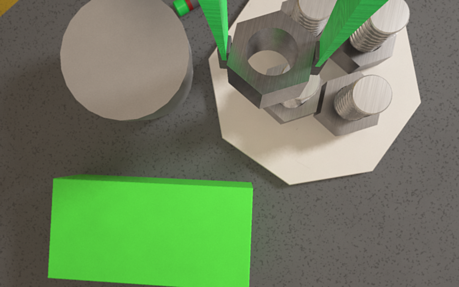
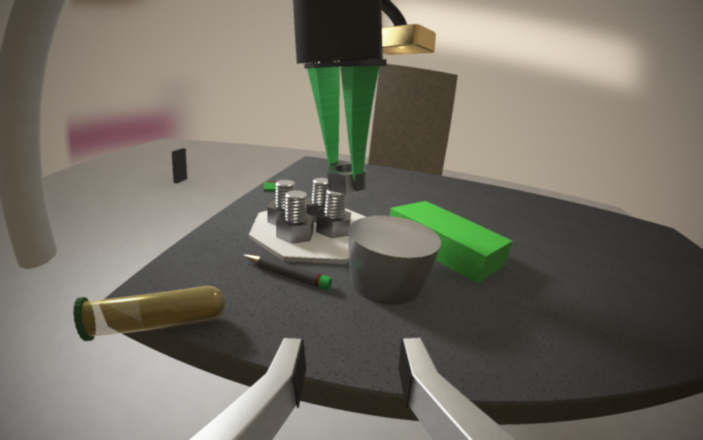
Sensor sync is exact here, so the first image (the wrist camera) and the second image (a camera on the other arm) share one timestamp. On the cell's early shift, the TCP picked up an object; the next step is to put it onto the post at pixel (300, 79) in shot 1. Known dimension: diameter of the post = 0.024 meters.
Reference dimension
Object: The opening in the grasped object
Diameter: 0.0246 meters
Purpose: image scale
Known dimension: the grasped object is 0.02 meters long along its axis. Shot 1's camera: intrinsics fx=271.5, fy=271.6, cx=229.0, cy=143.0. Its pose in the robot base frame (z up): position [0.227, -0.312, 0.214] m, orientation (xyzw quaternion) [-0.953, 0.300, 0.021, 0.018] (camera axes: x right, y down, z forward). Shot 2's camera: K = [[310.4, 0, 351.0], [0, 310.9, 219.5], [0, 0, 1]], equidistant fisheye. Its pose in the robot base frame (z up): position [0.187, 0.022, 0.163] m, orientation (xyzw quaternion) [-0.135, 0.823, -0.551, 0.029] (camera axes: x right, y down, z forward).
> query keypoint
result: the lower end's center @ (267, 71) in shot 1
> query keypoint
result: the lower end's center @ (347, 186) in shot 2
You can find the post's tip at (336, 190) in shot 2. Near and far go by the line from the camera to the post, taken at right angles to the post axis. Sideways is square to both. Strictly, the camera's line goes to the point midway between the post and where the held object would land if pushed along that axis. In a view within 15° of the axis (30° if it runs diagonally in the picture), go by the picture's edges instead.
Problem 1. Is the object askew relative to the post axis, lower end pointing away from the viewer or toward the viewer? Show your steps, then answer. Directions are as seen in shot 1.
If it were straight, the object would be seen about 17° from end-on
It's seen about 27° from end-on
Its upper end leans 27 - 17 = 10° away from the viewer, so its lower end points toward the viewer
Final answer: Toward

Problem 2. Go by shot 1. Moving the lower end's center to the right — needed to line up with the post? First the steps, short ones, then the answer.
Lower end at (267, 71), post at (300, 79)
Gap along the axis ≈ 11.8 mm
Pushed straight on, it lands at (265, 76)
Its miss has a component of 31.6 px to the left
Scale that way ≈ 1.72 px/mm
Offset = 31.6 / 1.72 = 18.4 mm
Final answer: Yes
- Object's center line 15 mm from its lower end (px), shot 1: (270, 57)
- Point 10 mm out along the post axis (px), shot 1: (304, 74)
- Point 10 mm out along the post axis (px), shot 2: (337, 182)
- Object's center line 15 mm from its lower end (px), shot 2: (347, 172)
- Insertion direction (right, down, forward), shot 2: [-0.10, 0.91, 0.39]
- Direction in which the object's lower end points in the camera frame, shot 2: [0.04, 0.88, 0.48]
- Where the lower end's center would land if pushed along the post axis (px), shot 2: (346, 196)

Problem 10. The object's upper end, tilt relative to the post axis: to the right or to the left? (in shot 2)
Left

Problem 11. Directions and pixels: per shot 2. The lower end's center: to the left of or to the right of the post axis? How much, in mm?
Right, 11.4 mm

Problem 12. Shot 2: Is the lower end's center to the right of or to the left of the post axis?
Right
